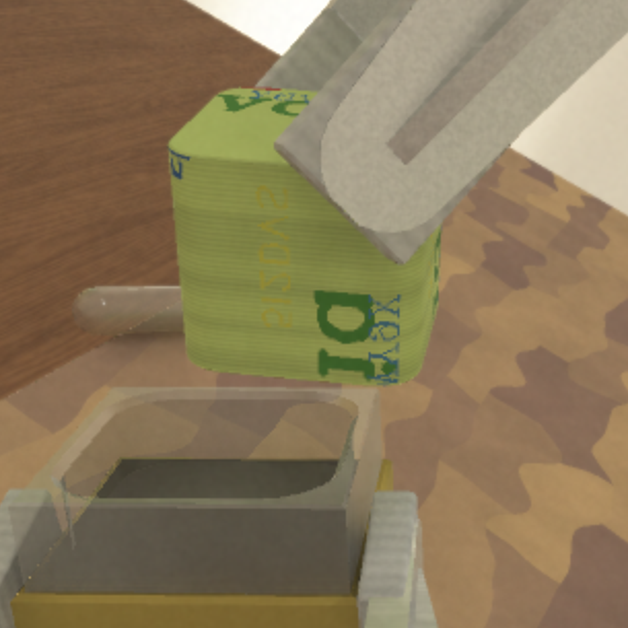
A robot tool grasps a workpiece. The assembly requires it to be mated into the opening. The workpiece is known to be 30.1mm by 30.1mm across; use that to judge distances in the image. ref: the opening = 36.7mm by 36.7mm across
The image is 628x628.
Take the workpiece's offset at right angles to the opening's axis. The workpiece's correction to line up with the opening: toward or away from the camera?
Away
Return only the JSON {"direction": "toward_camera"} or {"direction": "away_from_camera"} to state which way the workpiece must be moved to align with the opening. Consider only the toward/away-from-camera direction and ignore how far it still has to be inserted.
{"direction": "away_from_camera"}
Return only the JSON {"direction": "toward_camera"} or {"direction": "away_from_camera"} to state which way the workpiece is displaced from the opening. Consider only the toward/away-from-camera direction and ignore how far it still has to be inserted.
{"direction": "toward_camera"}
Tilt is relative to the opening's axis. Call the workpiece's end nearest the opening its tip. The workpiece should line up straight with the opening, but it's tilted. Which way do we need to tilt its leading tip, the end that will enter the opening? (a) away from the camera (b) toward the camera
b
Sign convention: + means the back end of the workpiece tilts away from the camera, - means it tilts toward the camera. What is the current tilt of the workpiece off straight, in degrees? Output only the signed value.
-9
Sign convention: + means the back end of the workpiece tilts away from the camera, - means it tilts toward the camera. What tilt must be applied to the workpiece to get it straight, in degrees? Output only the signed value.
+9
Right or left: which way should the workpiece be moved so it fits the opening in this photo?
left
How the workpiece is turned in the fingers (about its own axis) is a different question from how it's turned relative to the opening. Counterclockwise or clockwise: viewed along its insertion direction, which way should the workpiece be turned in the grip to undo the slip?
It should be turned counterclockwise in the grip.
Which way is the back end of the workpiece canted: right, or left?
It's canted right.
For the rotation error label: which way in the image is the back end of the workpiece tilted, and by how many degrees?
Right, 2°
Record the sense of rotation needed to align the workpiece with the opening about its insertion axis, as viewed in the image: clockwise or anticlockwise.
anticlockwise
